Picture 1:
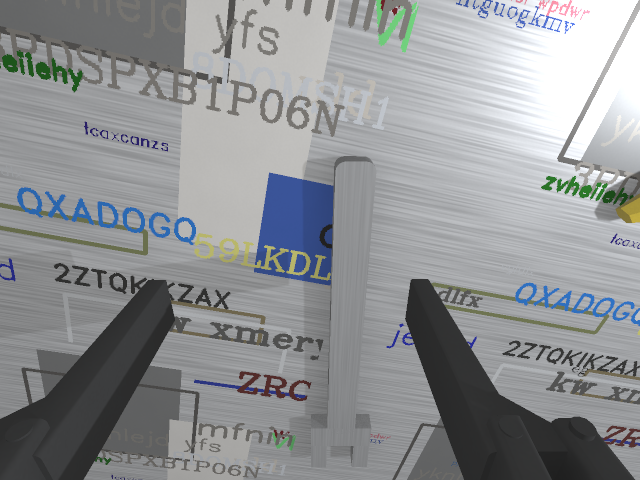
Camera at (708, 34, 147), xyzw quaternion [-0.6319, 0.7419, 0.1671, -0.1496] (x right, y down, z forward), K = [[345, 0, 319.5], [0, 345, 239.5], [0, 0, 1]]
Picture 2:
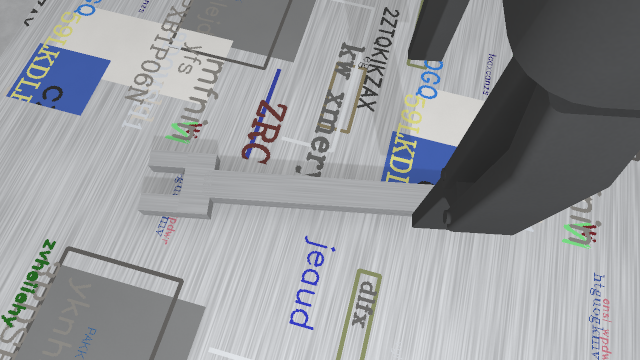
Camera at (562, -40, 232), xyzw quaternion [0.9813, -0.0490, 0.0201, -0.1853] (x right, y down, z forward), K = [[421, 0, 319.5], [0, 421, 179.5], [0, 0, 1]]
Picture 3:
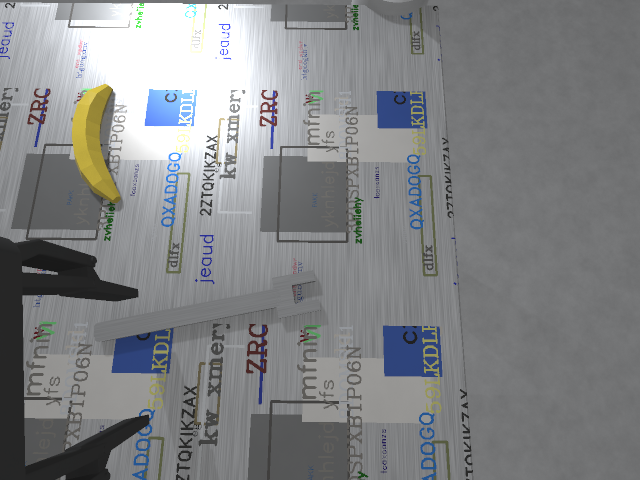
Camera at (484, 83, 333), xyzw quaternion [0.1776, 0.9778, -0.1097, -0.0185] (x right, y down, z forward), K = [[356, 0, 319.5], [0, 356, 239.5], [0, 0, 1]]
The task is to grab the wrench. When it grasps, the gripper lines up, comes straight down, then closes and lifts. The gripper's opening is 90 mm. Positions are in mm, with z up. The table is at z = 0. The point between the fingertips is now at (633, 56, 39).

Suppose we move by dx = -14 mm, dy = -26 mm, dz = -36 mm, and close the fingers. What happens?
It's held firmly, and lifts cleanly.

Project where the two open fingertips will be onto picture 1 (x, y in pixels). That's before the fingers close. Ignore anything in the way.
(260, 273) and (444, 272)

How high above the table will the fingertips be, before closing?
3 mm

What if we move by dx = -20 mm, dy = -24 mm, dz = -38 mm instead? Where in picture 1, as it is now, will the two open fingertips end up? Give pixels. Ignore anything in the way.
(260, 282) and (440, 281)

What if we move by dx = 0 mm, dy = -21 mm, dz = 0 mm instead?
(225, 293) and (465, 293)

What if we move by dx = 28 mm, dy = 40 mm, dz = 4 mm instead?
(24, 255) and (288, 255)

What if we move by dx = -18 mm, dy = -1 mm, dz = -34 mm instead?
(211, 287) and (394, 287)

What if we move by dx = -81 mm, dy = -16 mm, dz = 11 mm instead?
(258, 458) and (458, 456)
